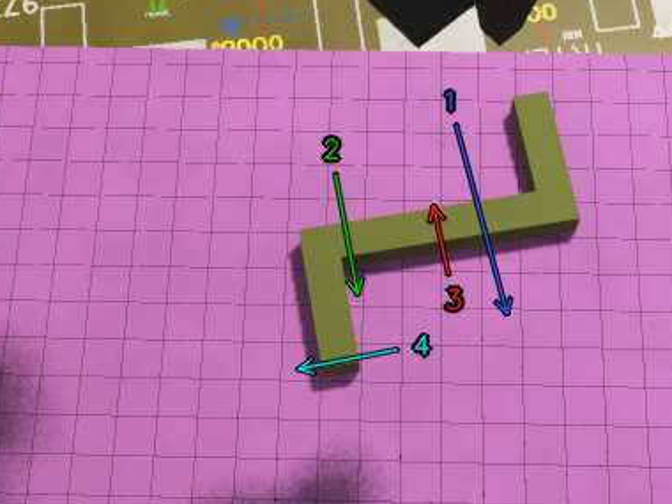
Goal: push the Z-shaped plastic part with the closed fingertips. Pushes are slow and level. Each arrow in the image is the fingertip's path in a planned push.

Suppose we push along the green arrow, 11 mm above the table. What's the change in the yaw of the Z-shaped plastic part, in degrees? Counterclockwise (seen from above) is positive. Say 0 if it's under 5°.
24
